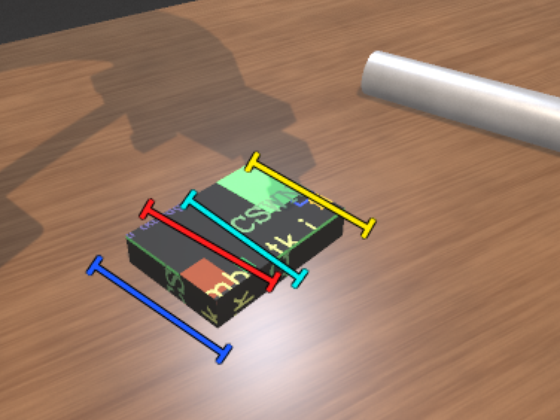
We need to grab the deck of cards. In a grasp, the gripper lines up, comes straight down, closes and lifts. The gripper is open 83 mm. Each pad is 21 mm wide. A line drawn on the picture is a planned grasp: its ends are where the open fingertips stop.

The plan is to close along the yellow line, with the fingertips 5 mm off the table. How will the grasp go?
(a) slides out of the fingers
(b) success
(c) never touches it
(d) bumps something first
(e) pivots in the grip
a
